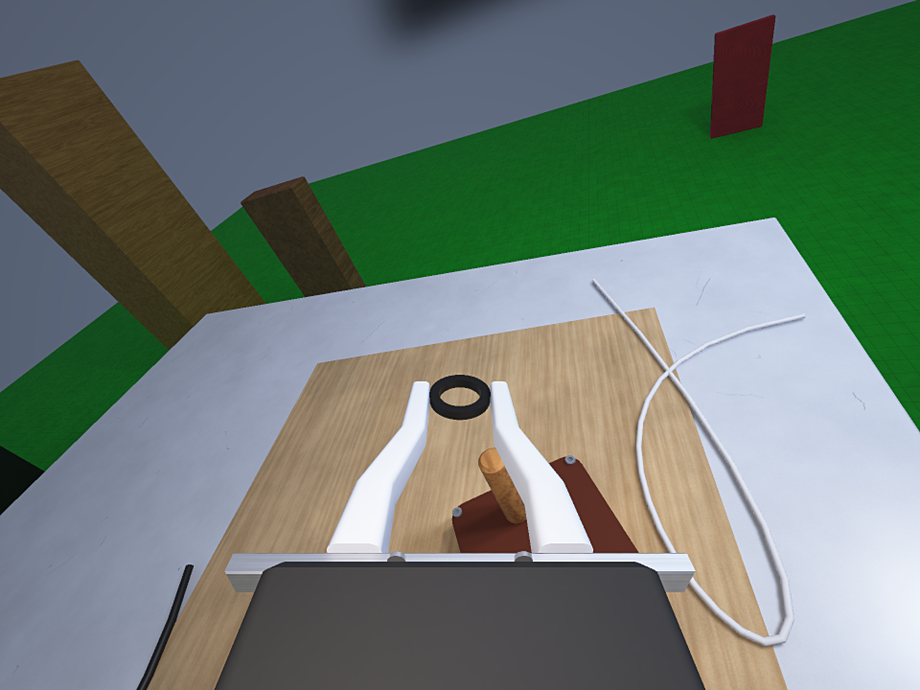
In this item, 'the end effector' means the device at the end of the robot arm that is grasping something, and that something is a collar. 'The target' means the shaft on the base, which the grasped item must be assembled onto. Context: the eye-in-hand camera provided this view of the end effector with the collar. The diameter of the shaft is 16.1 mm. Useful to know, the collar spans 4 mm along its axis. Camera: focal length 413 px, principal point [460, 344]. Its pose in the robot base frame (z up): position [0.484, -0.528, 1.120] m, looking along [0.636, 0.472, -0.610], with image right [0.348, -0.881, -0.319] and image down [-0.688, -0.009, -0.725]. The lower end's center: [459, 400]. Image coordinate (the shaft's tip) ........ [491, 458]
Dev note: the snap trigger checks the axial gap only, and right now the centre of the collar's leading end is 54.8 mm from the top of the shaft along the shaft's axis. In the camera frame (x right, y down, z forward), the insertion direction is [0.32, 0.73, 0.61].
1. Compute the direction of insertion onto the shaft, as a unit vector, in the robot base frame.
[0.00, 0.00, -1.00]
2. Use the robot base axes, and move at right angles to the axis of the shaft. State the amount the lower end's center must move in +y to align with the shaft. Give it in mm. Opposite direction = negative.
2.3
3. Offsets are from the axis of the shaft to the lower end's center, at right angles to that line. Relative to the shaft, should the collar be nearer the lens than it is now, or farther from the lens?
Farther
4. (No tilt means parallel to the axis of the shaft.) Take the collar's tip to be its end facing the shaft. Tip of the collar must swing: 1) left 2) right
2
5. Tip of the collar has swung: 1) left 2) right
1
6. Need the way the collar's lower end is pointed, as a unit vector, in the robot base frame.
[-0.25, 0.24, -0.94]
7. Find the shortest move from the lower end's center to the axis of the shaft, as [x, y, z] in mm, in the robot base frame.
[4.3, 2.3, 0.0]
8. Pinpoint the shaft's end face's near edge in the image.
[495, 466]
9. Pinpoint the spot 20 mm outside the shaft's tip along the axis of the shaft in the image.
[480, 436]
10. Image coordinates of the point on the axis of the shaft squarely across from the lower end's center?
[458, 392]
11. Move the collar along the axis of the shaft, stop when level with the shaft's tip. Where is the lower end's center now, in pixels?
[492, 465]
